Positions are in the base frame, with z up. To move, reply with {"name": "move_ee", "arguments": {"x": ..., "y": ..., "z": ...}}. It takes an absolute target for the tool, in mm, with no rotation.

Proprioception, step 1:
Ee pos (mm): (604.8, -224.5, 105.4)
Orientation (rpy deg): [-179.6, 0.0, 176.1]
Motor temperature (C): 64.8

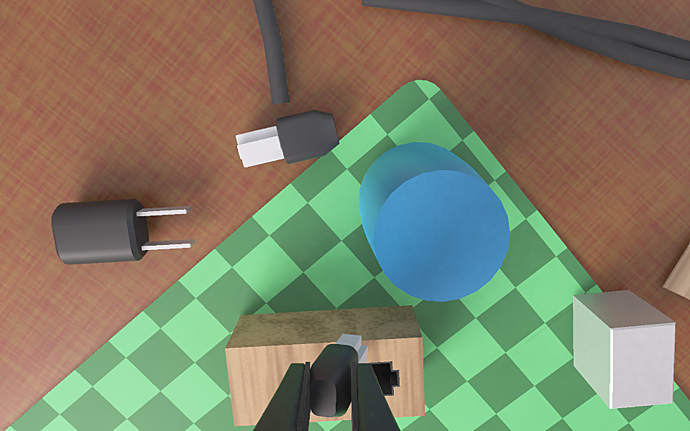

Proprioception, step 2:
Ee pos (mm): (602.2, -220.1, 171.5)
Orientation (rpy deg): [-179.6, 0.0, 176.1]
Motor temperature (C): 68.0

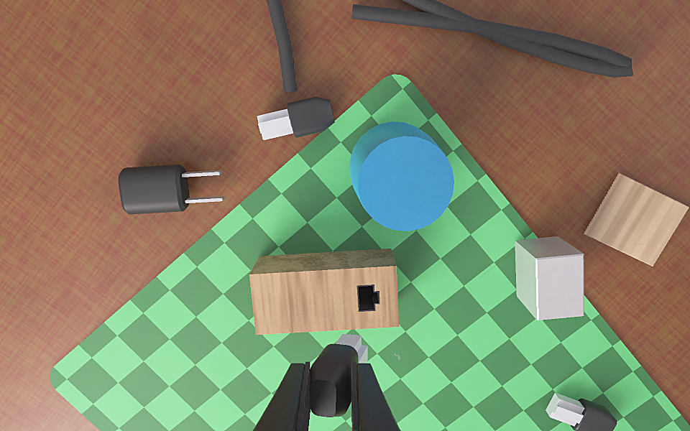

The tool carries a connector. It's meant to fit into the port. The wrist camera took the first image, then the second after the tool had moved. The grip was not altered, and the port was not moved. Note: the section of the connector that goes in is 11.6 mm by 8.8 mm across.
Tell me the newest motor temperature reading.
68.0 C
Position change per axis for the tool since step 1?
(-2.6, 4.4, 66.1)
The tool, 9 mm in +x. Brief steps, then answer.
Now at (602.2, -220.1, 171.5)
Move by (9.0, 0.0, 0.0)
x: 602.2 + 9.0 = 611.2
y: -220.1 + 0.0 = -220.1
z: 171.5 + 0.0 = 171.5
So: {"name": "move_ee", "arguments": {"x": 611.2, "y": -220.1, "z": 171.5}}
